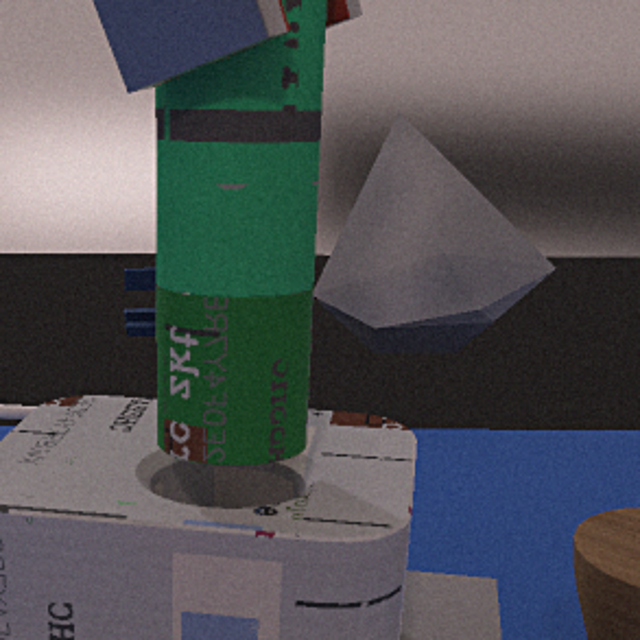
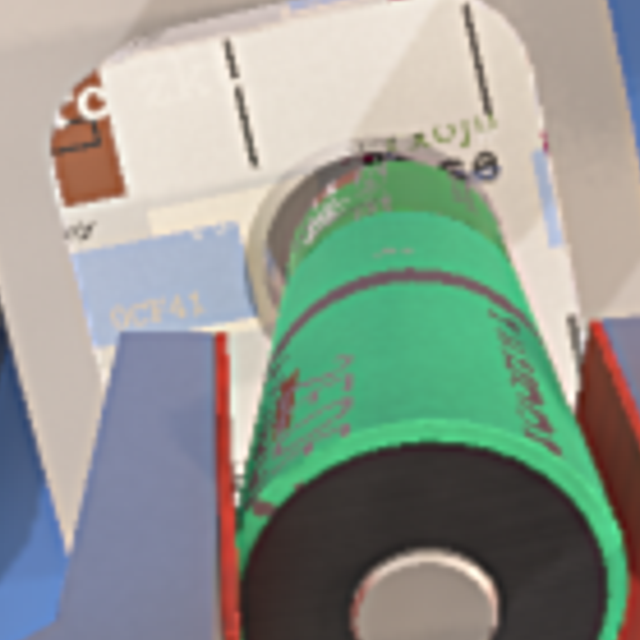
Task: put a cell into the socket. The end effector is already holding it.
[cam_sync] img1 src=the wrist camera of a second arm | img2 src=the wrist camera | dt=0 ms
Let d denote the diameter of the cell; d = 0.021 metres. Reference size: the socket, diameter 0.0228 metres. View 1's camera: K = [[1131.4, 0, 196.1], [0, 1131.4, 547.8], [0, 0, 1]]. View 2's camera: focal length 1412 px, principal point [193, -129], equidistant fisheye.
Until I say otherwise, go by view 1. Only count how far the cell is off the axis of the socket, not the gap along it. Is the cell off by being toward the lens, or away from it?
Toward the lens, 2.1 mm.
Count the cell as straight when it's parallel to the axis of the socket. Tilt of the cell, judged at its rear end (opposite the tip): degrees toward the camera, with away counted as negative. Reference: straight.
-4°
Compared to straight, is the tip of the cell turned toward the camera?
Yes
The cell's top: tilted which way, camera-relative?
Away from the camera.
